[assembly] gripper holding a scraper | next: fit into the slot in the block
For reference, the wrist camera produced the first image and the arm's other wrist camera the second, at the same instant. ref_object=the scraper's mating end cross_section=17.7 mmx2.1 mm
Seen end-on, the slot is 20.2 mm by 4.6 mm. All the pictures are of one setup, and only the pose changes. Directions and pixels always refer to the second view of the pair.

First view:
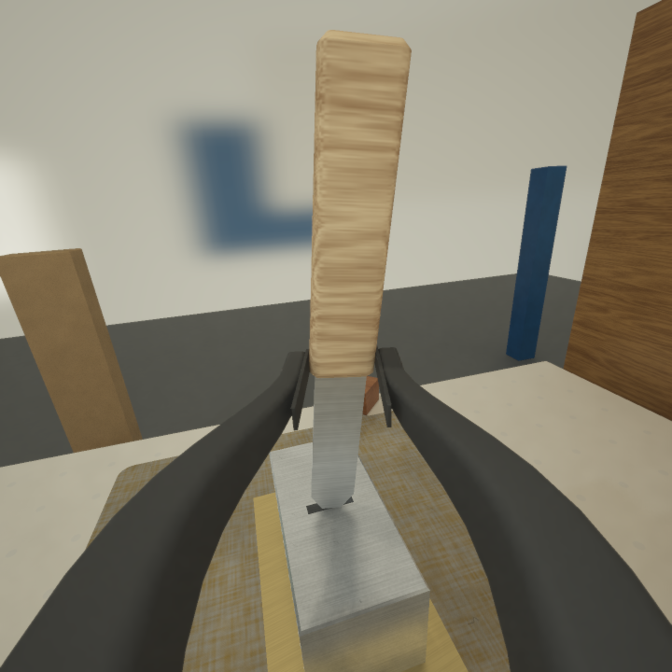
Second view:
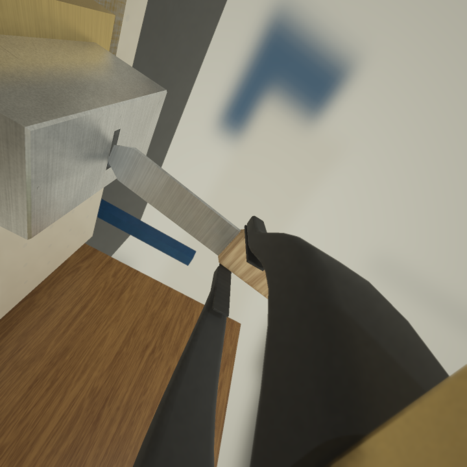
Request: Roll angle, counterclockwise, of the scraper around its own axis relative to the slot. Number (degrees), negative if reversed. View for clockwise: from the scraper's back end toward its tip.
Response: -8
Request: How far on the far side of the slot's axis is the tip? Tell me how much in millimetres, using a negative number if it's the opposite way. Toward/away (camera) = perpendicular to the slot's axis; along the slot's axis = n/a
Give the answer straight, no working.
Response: -1.7
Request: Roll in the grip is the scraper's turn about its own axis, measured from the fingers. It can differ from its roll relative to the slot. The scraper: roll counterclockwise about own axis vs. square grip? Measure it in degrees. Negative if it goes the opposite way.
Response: 10
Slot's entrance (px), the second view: (112, 150)
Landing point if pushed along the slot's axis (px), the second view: (110, 151)
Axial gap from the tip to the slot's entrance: 0.6 mm

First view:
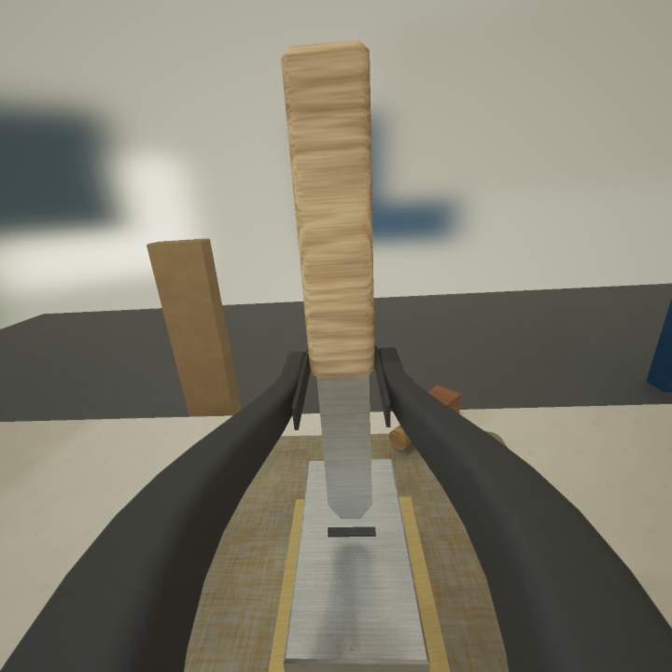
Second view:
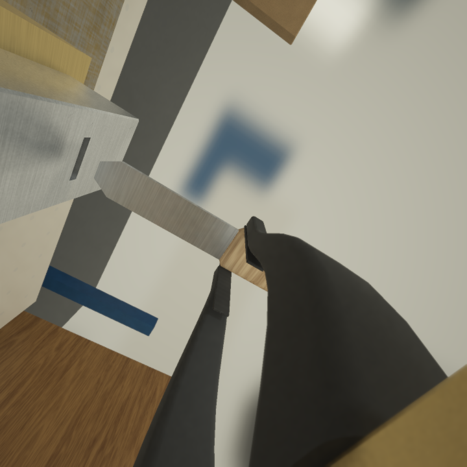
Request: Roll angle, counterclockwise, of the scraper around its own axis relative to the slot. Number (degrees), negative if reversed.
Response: 0
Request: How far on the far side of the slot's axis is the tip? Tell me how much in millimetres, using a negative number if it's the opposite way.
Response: 0.0
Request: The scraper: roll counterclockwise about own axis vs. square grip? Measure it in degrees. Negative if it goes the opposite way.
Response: 0
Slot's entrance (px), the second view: (79, 159)
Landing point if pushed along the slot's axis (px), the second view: (79, 159)
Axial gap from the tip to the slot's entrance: 8.0 mm
